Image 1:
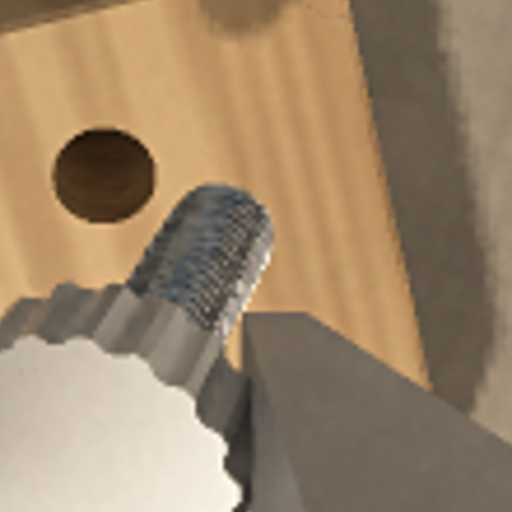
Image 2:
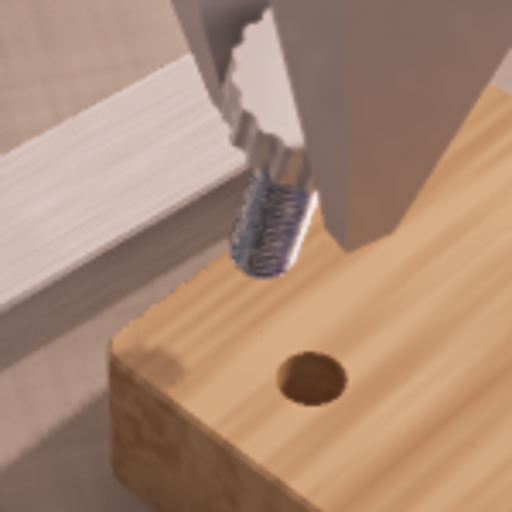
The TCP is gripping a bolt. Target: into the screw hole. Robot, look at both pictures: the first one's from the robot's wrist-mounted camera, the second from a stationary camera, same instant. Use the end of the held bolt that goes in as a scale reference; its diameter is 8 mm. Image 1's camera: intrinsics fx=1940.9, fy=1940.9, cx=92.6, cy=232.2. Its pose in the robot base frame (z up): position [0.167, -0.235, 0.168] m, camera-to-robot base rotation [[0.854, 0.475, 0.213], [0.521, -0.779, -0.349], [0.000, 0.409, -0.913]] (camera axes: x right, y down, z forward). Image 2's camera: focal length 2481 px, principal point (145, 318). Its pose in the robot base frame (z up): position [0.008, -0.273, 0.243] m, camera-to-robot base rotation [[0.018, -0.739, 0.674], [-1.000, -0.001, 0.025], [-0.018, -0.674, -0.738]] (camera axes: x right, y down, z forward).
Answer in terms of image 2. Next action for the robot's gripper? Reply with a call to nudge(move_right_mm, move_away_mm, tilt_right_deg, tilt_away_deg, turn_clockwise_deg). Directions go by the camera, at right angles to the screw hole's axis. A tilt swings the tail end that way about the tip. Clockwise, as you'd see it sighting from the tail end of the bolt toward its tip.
nudge(6.4, -6.0, -10, 14, 0)
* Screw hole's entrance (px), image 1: (104, 176)
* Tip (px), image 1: (222, 230)
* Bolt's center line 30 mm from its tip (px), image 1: (106, 431)
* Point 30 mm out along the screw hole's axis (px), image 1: (106, 349)
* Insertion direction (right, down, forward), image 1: [0.00, -0.41, 0.91]
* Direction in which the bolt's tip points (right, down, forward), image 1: [0.29, -0.40, 0.87]
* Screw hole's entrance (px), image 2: (311, 378)
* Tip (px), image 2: (260, 251)
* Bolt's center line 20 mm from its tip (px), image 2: (293, 160)
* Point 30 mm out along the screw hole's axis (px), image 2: (320, 197)
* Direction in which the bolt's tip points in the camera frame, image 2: [-0.14, 0.47, 0.87]
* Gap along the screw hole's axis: 14.9 mm
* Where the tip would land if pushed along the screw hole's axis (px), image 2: (258, 338)
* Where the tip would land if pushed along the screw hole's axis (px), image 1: (211, 154)
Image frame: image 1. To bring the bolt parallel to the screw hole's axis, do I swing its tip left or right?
Left
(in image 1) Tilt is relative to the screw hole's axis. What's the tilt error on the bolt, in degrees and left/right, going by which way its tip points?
17° right
